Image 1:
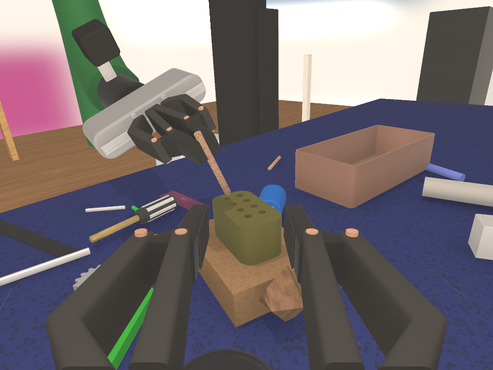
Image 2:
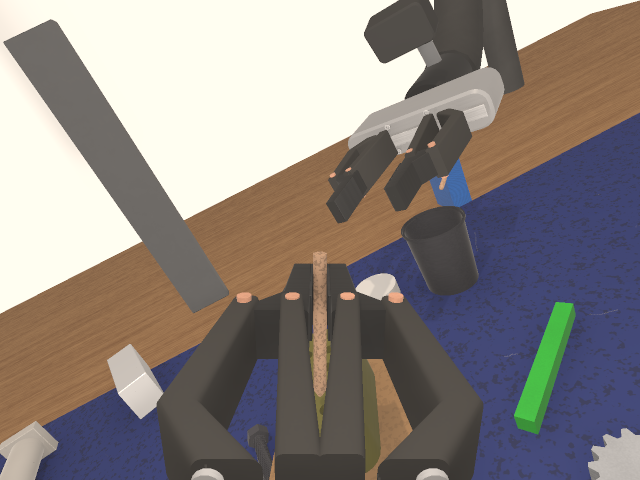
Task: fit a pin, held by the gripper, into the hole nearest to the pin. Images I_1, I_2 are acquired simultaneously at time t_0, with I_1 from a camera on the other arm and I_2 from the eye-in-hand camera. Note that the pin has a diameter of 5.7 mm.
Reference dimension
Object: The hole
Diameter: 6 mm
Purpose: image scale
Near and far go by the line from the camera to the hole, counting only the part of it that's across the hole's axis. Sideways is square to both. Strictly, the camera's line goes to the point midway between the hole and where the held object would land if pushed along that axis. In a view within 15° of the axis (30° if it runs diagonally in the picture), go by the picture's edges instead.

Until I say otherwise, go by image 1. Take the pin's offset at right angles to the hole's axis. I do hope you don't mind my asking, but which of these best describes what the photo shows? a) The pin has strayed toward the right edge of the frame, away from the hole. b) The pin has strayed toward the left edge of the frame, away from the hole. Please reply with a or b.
a

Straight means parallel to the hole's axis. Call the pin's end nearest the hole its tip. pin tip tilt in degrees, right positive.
18

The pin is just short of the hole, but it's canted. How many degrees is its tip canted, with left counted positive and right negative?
-18°

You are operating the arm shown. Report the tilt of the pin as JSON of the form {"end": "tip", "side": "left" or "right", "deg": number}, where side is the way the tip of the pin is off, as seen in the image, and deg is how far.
{"end": "tip", "side": "right", "deg": 18}

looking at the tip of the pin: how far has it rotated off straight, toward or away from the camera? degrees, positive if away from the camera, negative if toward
+18°

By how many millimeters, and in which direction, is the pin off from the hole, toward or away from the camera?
3 mm toward the camera
